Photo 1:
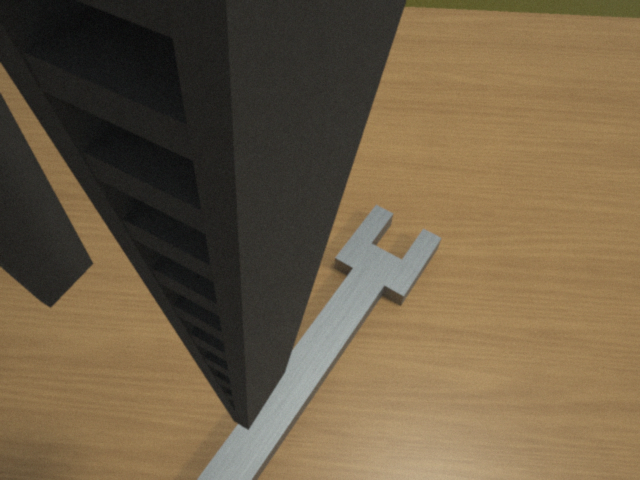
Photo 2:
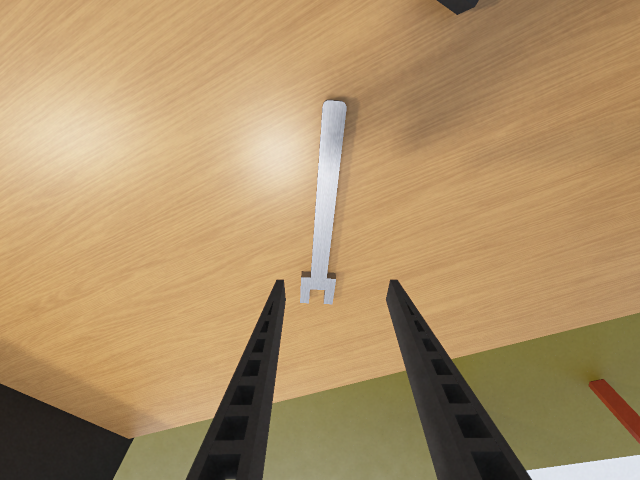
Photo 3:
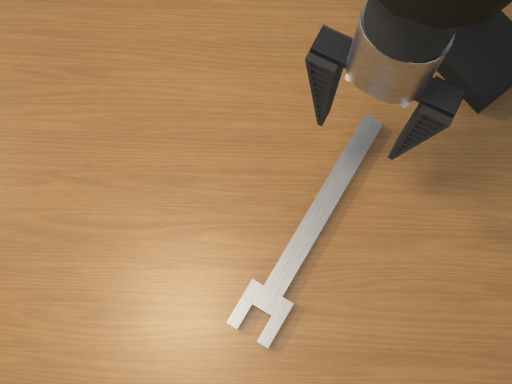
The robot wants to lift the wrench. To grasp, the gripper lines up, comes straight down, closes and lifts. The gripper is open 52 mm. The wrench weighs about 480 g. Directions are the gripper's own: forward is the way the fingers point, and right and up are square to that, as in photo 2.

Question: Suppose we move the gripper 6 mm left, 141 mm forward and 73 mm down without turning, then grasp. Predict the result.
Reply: It's held firmly, and lifts cleanly.

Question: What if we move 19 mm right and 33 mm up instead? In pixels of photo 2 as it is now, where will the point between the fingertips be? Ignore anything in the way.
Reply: (383, 233)

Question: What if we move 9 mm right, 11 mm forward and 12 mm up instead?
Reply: (354, 256)
